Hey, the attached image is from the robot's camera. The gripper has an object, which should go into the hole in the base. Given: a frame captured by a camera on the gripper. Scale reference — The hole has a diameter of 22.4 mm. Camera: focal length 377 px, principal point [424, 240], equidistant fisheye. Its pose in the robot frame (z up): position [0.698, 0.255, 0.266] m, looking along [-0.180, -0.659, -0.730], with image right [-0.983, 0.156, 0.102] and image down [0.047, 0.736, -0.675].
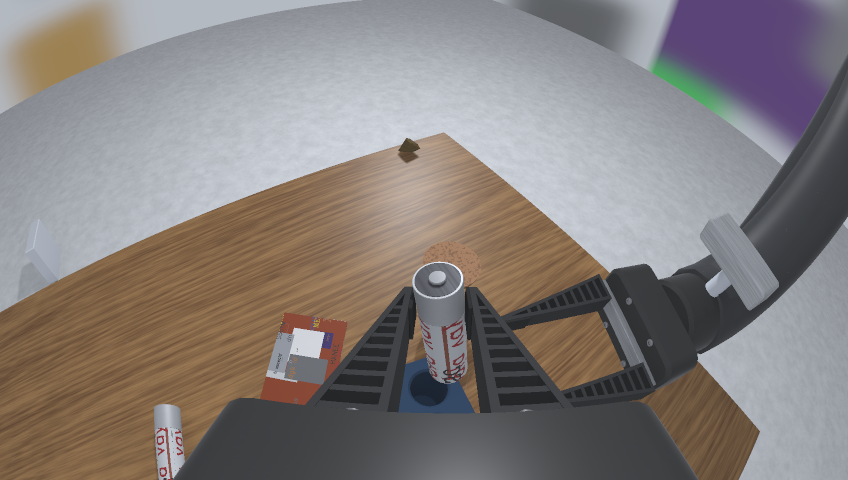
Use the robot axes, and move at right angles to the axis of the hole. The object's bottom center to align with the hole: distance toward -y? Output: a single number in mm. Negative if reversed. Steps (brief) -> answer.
Move to the right ≈ -5.9 mm, along [-0.88, 0.48, 0.00]
Move further from the camera ≈ -6.6 mm, along [-0.48, -0.88, 0.00]
y: -5.9 × 0.48 + -6.6 × -0.88 = 3.0 mm
So: -3.0
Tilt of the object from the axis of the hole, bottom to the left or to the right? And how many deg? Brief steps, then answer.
Bottom at [448, 367]
50 mm back along its center line: [441, 310]
If it were straight, that would be at [466, 320]
The difference has a component of 27.0 px to the left
At about 2.28 px/mm, that's 27.0 / 2.28 = 11.8 mm
Its upper end leans asin(11.8 / 50) = 14° that way, so its bottom points to the right
So: right, 14°
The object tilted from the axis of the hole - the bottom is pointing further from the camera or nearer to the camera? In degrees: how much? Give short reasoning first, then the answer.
Bottom at [448, 367]
50 mm back along its center line: [441, 310]
If it were straight, that would be at [466, 320]
The difference has a component of 4.1 px further from the camera
At about 1.92 px/mm, that's 4.1 / 1.92 = 2.1 mm
Its upper end leans asin(2.1 / 50) = 2° that way, so its bottom points nearer to the camera
So: nearer, 2°
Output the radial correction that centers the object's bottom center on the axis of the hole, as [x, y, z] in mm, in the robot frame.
[8.3, 3.0, 0.0]
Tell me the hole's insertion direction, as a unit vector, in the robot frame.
[0.00, 0.00, -1.00]
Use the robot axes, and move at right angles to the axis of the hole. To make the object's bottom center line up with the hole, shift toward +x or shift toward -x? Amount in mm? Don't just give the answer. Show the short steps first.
Move to the right ≈ -5.9 mm, along [-0.88, 0.48, 0.00]
Move further from the camera ≈ -6.6 mm, along [-0.48, -0.88, 0.00]
x: -5.9 × -0.88 + -6.6 × -0.48 = 8.4 mm
So: +x, 8.4 mm
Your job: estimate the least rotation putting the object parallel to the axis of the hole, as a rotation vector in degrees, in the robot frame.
[-9, -11, 0]
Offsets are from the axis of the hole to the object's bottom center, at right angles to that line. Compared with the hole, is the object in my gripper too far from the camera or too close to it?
It's too far from the camera.
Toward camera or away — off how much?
6.6 mm away from the camera.
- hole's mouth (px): [429, 387]
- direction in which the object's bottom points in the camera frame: [0.11, 0.76, 0.64]
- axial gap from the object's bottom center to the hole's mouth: 22.3 mm
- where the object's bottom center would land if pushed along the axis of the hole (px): [442, 381]
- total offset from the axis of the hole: 8.8 mm
